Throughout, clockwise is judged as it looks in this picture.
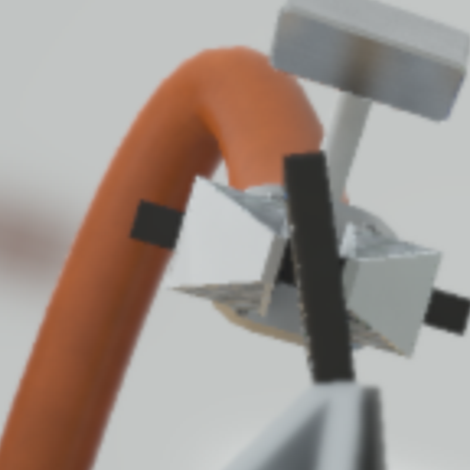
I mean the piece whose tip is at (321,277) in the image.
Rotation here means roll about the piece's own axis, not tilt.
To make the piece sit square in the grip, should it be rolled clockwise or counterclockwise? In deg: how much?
24° clockwise
